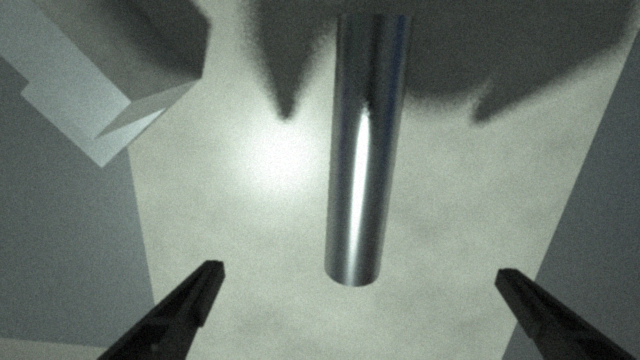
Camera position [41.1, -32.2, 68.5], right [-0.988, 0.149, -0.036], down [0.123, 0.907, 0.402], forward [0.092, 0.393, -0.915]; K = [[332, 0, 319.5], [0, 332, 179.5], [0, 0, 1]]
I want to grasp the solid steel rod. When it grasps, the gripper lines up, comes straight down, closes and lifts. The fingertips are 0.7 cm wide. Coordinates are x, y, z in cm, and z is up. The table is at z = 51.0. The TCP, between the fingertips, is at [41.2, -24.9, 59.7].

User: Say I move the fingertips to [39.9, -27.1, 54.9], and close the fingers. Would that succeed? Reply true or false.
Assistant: false

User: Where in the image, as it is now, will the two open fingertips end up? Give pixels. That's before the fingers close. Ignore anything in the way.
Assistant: [273, 153] and [480, 156]

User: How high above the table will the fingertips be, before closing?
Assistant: 3.9 cm
